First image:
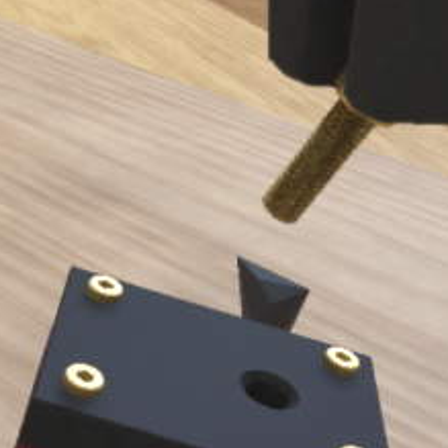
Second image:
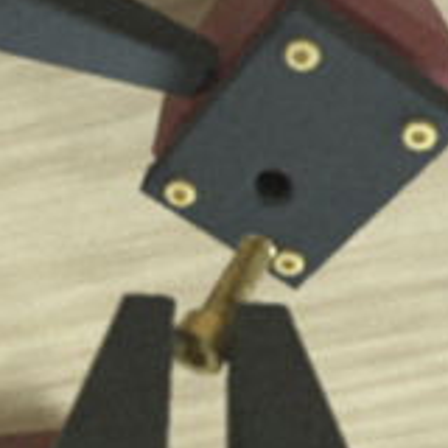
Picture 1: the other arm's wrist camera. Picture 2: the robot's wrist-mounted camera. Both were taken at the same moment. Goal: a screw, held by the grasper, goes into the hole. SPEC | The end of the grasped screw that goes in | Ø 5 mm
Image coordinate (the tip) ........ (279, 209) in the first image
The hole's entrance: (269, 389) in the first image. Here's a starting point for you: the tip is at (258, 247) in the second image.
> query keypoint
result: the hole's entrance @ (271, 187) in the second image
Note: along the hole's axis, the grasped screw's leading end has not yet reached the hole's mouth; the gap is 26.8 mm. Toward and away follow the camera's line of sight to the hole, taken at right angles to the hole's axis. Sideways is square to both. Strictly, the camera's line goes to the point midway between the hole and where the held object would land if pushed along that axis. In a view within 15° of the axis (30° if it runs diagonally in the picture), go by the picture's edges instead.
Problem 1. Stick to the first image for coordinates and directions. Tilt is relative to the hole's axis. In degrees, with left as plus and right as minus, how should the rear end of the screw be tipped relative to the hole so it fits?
+15°
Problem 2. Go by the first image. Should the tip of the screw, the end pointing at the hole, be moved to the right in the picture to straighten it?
Yes
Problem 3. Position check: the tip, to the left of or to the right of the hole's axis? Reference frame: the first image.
left
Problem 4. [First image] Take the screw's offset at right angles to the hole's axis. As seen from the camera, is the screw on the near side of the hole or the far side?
near
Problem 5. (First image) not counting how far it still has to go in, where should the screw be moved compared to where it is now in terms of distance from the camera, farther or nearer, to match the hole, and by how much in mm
farther, 6.3 mm
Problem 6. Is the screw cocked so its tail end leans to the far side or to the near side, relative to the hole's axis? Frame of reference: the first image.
near side
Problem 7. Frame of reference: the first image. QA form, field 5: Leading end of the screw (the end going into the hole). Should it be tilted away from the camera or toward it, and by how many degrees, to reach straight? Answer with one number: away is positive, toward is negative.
-8°
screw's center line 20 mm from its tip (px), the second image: (196, 351)
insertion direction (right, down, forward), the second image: [0.18, -0.51, 0.84]
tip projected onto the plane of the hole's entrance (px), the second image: (279, 140)
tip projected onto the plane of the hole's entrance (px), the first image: (205, 389)
